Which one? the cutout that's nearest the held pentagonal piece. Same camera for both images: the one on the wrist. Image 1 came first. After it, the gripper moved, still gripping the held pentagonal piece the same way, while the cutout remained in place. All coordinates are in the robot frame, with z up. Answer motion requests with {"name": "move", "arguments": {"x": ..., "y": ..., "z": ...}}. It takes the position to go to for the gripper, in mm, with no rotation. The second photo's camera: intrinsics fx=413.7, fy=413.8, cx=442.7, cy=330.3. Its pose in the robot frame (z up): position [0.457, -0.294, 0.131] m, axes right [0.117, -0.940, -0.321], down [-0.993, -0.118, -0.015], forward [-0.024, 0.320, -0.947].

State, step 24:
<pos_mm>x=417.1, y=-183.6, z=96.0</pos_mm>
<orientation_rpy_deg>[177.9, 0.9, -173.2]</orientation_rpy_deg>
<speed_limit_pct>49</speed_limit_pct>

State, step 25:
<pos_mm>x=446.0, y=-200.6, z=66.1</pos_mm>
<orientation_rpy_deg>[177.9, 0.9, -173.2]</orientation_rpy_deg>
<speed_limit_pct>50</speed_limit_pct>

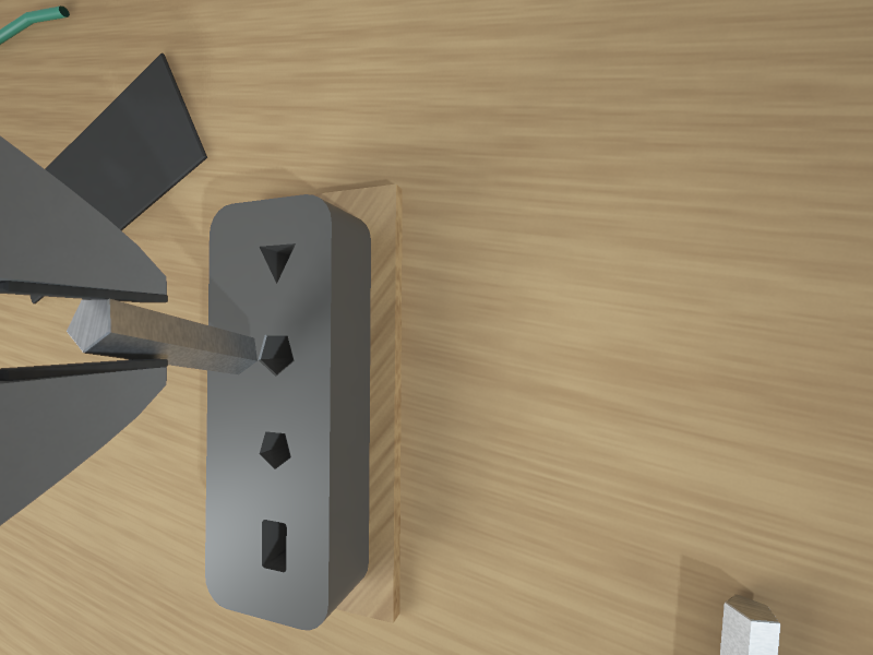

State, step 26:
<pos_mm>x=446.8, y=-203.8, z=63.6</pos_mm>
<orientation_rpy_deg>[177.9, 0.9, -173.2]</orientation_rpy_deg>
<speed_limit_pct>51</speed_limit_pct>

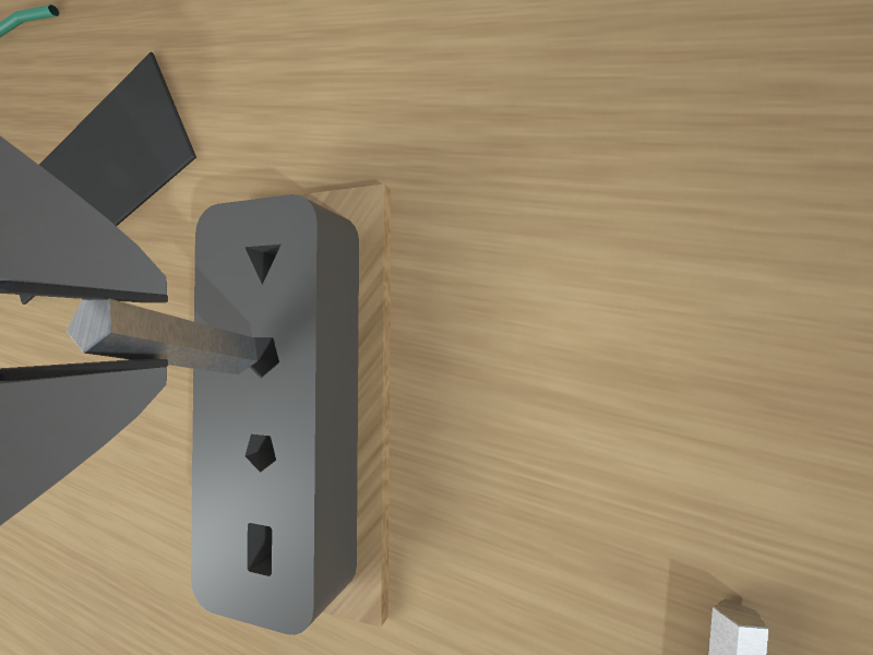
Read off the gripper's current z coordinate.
63.6 mm
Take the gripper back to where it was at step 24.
{"name": "move", "arguments": {"x": 417.1, "y": -183.6, "z": 96.0}}
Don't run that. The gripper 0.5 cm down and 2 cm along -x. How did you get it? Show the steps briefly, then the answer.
Now at x=446.8, y=-203.8, z=63.6
Move by x=-20.0, y=0.0, z=-5.0
x: 446.8 - 20.0 = 426.8
y: -203.8 + 0.0 = -203.8
z: 63.6 - 5.0 = 58.6
So: {"name": "move", "arguments": {"x": 426.8, "y": -203.8, "z": 58.6}}
